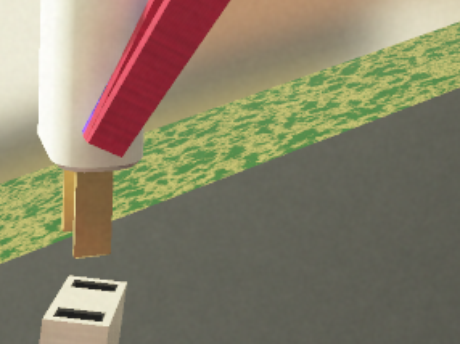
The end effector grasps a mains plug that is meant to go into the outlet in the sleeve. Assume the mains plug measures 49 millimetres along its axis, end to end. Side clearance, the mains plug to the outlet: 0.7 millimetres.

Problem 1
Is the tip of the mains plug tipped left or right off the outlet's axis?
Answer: Right
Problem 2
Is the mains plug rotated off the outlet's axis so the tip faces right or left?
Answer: Right
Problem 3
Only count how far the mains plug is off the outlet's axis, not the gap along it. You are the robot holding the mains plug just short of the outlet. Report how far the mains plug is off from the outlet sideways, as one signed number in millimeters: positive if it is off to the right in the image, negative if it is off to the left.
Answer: -1.7 mm
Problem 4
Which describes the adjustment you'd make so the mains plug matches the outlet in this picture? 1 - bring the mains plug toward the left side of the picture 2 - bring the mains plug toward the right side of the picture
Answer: 2
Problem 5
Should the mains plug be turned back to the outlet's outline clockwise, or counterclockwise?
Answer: clockwise
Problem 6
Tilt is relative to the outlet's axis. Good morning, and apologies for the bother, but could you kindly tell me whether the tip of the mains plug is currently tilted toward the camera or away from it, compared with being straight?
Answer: Away
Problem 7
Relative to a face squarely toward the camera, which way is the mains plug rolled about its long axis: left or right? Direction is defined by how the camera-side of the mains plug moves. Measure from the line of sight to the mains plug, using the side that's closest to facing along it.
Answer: Right
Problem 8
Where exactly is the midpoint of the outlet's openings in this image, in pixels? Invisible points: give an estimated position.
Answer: (87, 299)
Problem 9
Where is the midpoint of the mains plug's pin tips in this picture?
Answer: (85, 242)
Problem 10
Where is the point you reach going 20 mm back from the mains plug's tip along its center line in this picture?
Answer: (88, 135)
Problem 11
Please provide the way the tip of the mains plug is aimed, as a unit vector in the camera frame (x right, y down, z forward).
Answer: [-0.06, 0.99, 0.12]
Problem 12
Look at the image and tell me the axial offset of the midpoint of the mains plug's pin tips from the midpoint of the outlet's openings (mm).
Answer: 10.6 mm
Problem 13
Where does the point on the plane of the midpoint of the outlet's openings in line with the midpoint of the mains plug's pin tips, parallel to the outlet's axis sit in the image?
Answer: (78, 298)
